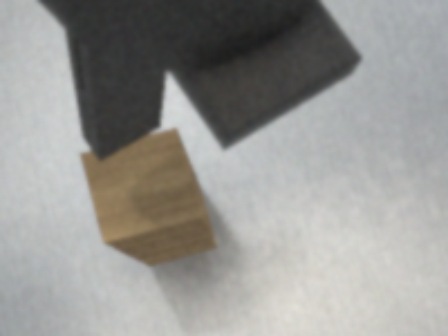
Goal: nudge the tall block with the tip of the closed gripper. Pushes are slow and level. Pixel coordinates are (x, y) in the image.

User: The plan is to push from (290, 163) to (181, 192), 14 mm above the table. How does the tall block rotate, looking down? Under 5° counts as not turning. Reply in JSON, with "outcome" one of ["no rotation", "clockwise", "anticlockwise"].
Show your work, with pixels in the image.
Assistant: In the image, it goes mostly left.
The center of mass is at (161, 209). Projected to the push's height, it's at (172, 222).
The push's line passes above the center of mass.
Pushing left, above the center of mass, turns it counterclockwise.
Answer: {"outcome": "anticlockwise"}
